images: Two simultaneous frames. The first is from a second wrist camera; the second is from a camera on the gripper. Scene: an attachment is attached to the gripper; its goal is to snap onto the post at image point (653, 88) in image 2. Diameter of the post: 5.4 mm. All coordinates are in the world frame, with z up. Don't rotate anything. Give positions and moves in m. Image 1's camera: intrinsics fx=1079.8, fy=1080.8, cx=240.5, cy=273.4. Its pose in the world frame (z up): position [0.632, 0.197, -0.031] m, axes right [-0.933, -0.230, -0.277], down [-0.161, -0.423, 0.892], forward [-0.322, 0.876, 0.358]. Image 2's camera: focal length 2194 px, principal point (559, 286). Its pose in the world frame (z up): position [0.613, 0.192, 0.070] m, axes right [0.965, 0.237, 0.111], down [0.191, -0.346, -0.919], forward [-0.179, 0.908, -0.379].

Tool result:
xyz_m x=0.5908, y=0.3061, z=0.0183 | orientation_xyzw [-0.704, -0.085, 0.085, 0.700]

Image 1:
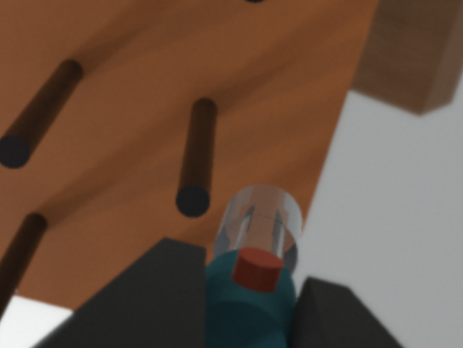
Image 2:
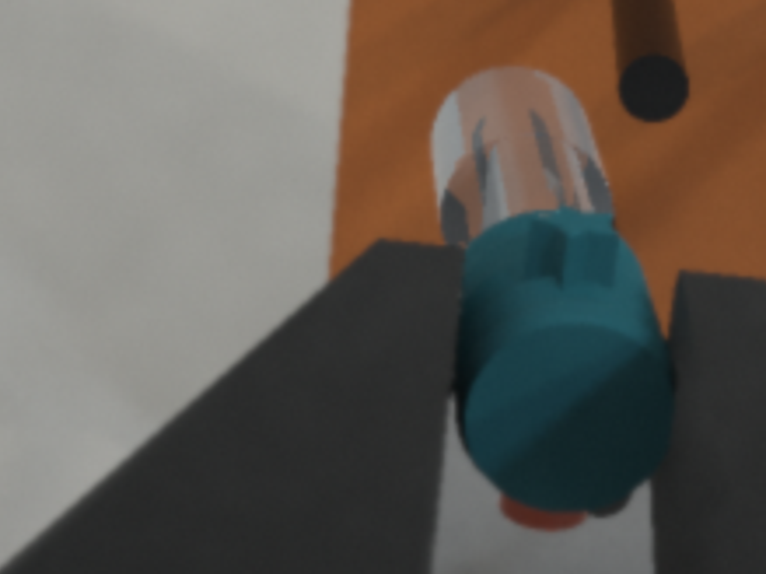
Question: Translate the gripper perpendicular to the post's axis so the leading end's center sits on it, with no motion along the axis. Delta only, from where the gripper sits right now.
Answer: x=0.0101, y=0.0025, z=0.0026
